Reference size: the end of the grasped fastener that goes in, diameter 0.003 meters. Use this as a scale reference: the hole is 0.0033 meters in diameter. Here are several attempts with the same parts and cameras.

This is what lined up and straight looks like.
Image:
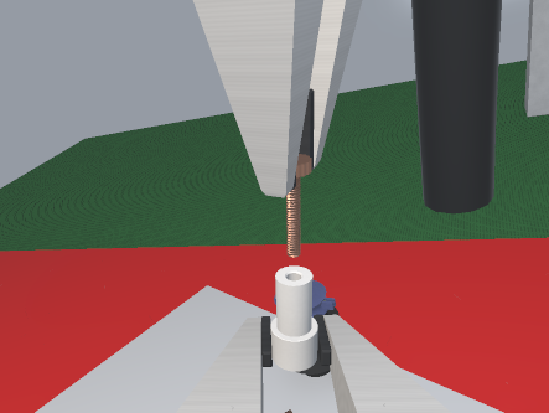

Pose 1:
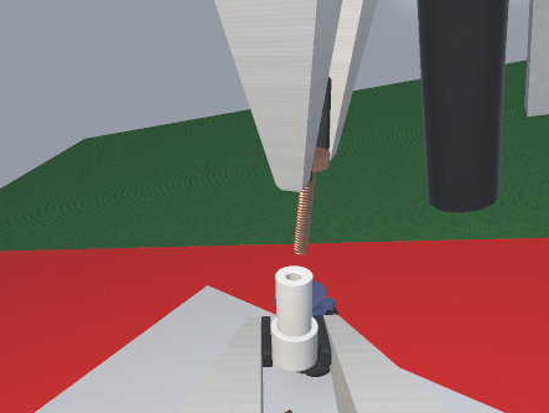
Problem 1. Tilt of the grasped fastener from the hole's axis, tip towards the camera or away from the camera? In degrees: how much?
Away, 1 deg
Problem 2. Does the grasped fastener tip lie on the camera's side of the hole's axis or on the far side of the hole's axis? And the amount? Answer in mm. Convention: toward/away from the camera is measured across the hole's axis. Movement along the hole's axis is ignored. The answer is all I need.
Camera's side, 3.2 mm
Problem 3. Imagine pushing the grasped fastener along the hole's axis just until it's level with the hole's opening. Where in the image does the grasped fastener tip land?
x=300, y=283
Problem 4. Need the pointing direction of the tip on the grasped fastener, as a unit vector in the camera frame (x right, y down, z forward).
[-0.01, 0.84, 0.55]

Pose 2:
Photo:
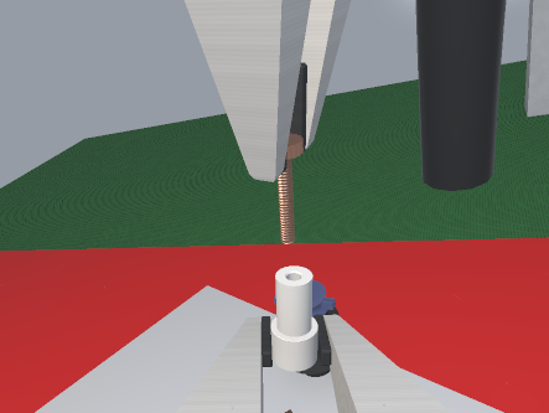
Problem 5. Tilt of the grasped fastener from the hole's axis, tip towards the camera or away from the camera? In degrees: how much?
Away, 2 deg
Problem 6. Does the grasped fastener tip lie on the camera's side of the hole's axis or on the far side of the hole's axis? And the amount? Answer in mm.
Camera's side, 3.2 mm
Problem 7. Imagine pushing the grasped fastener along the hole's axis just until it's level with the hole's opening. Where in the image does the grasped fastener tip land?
x=288, y=283
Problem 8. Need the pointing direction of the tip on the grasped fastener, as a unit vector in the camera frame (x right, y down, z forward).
[0.11, 0.83, 0.55]

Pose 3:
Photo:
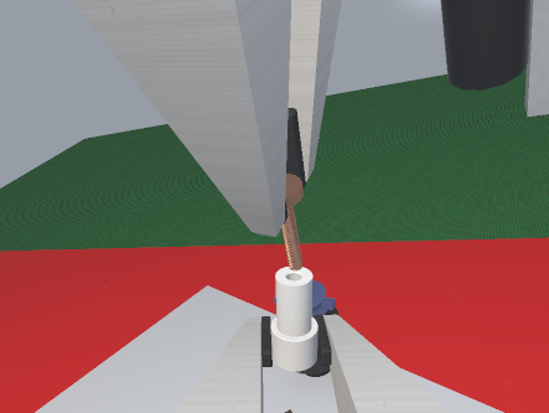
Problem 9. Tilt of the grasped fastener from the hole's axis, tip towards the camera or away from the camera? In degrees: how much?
Away, 15 deg
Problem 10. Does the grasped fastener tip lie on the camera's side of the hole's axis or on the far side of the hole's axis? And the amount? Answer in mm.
Camera's side, 4.0 mm
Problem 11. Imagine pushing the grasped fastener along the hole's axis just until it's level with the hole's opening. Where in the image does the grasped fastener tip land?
x=295, y=285
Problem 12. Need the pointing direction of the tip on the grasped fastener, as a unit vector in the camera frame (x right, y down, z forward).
[0.21, 0.68, 0.70]

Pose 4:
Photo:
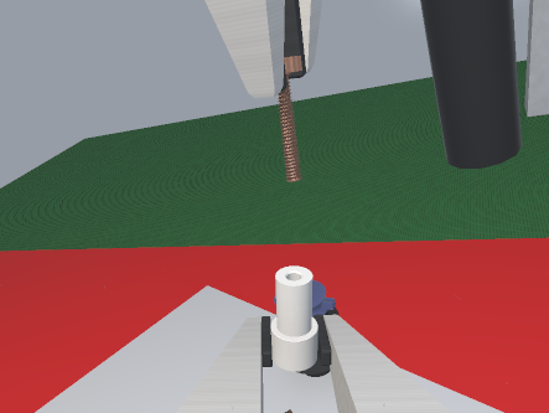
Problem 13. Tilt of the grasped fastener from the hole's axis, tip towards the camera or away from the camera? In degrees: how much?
Towards, 10 deg
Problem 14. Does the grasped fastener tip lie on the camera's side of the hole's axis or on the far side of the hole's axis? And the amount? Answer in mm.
Camera's side, 3.4 mm
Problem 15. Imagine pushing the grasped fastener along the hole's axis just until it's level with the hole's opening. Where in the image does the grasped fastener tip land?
x=294, y=284
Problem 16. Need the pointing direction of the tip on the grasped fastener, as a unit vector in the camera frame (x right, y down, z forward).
[0.16, 0.93, 0.34]

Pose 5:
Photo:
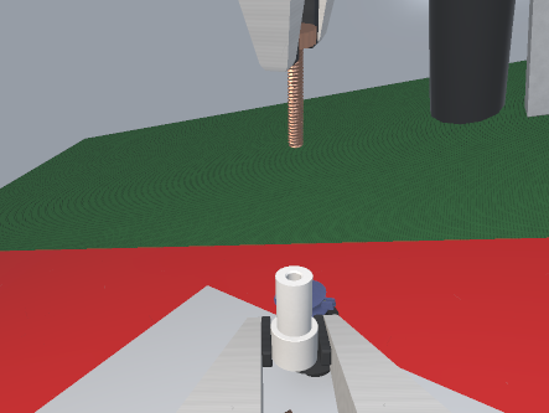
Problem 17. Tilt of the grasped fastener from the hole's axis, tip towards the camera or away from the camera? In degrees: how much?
Away, 9 deg
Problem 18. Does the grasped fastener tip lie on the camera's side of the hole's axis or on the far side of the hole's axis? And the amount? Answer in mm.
Far side, 4.4 mm
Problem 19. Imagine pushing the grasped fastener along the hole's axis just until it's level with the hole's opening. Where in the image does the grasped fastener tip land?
x=296, y=265
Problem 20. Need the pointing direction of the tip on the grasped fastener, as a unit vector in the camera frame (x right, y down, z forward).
[0.09, 0.76, 0.64]

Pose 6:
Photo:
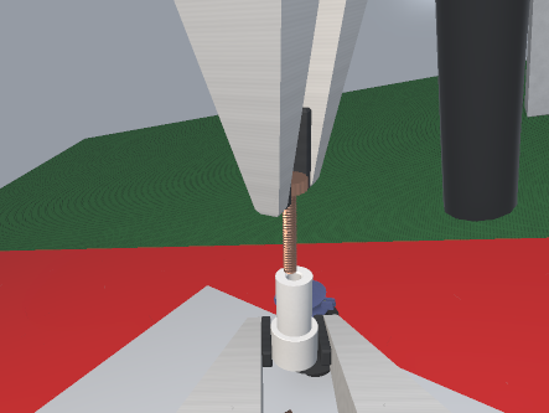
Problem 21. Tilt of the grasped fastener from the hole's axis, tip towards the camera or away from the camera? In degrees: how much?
0 deg
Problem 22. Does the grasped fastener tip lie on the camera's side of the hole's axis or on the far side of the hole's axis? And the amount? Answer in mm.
Camera's side, 2.0 mm
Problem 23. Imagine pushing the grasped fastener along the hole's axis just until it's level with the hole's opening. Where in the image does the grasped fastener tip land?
x=290, y=280
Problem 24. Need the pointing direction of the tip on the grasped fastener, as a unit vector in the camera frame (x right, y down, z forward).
[0.07, 0.85, 0.52]

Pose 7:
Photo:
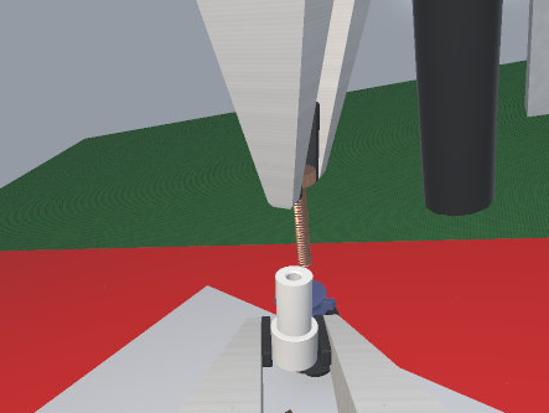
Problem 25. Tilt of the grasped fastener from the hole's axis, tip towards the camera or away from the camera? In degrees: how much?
Towards, 1 deg
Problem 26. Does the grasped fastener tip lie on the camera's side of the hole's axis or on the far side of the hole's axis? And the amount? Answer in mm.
0.0 mm
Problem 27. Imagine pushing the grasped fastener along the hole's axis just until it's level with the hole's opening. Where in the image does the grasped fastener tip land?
x=304, y=275
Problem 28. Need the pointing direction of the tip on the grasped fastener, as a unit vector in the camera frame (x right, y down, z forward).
[0.15, 0.86, 0.48]
